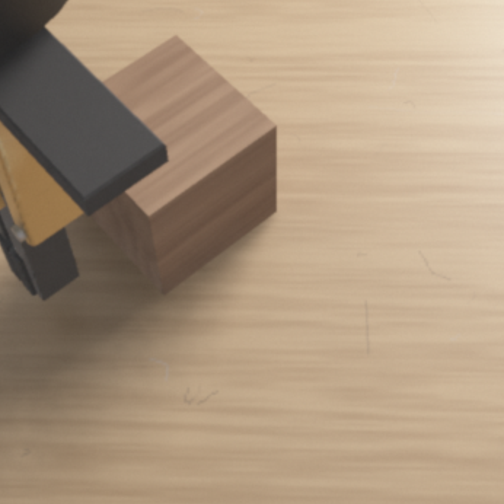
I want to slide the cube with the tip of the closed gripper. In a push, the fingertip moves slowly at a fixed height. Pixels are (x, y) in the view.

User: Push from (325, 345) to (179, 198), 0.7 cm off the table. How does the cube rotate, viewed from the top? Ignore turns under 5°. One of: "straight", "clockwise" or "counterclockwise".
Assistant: straight
